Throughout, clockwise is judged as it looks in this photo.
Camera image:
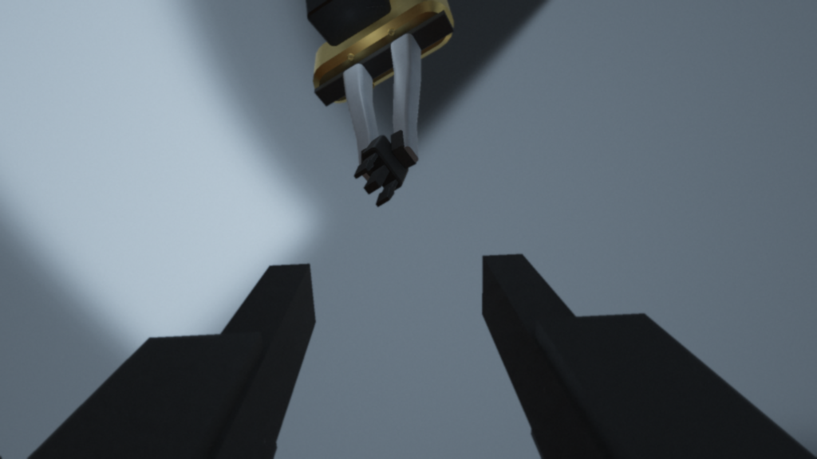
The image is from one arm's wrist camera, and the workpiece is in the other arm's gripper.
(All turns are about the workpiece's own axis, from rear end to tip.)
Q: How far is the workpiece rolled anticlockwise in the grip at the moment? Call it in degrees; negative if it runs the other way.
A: 6
